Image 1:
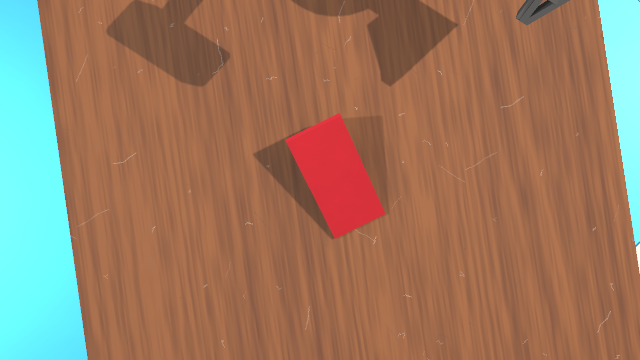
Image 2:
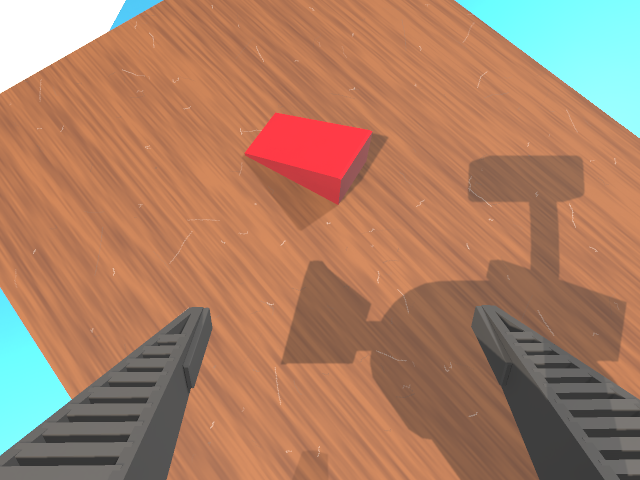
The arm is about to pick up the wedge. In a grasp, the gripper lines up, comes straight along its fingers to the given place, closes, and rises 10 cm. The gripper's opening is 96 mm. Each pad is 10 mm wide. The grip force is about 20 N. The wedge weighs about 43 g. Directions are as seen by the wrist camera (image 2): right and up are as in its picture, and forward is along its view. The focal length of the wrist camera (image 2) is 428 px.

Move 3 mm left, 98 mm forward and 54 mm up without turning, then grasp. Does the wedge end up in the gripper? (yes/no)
no
